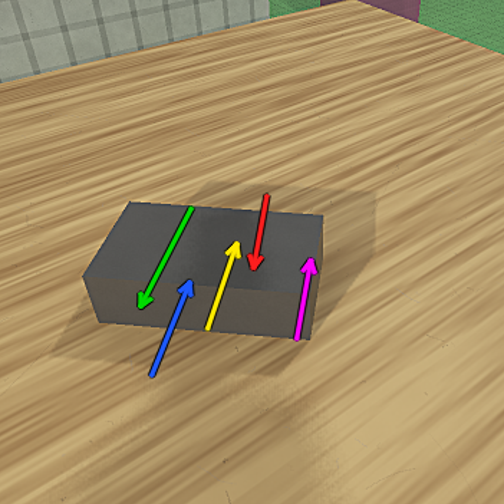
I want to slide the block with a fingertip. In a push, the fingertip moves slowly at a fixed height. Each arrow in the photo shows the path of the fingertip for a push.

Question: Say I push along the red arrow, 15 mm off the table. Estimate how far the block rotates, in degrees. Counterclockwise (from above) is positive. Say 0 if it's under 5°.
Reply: -29
